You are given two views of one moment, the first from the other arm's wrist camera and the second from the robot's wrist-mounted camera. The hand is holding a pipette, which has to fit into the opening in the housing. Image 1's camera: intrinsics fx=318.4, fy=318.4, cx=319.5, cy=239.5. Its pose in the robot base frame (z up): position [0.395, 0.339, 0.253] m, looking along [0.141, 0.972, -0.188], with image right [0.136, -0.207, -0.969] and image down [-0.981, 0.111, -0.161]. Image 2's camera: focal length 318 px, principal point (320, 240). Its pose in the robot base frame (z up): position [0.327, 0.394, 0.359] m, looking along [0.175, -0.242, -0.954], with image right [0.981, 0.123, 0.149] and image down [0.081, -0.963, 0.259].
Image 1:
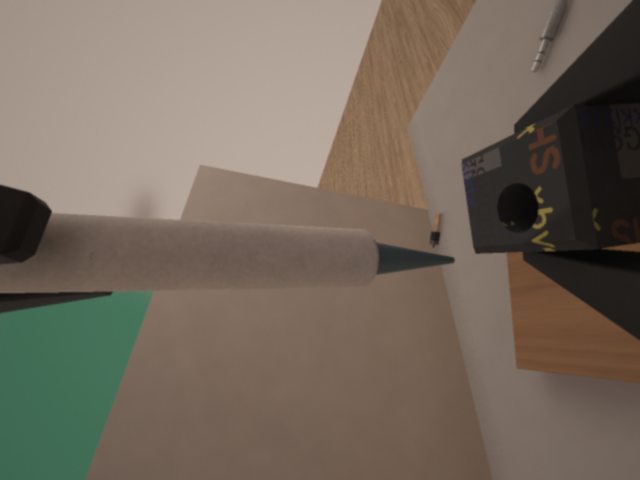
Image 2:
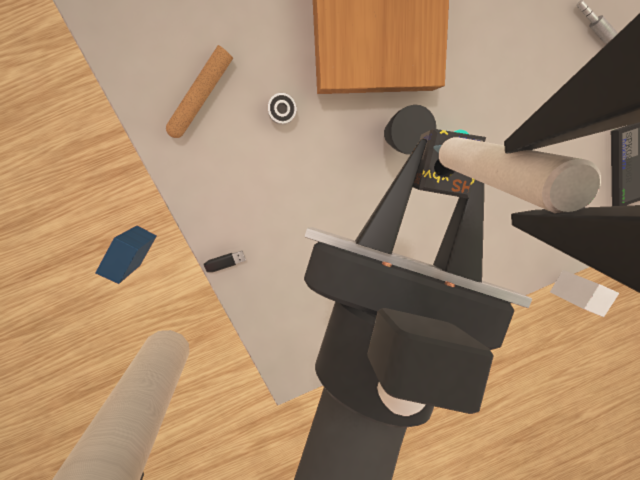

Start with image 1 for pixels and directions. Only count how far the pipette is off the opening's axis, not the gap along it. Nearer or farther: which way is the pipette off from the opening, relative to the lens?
Farther

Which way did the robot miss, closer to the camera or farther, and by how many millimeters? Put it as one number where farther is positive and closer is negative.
+7.7 mm

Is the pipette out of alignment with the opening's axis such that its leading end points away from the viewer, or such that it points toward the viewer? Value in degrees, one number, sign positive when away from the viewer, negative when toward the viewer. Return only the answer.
7

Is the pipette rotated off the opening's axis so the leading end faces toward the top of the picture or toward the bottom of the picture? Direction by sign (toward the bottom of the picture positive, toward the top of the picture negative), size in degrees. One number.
8

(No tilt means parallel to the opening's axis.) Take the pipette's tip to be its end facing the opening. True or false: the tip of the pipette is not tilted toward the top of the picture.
True
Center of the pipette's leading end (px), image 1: (452, 260)
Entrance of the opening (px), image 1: (516, 208)
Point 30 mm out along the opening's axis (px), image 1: (394, 220)
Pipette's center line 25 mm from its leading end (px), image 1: (357, 258)
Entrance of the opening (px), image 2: (445, 166)
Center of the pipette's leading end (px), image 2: (434, 147)
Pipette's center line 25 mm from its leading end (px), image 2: (454, 153)
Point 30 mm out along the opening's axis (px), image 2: (463, 167)
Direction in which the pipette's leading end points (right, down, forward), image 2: [0.01, -0.37, 0.93]
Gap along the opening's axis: 12.6 mm
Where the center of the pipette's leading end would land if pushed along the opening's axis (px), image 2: (429, 148)
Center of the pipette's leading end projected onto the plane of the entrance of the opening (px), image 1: (497, 253)

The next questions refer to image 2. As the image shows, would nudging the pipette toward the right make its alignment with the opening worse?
No

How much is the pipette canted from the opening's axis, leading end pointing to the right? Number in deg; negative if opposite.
-6

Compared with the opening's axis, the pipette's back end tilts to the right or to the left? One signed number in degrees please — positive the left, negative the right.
-6
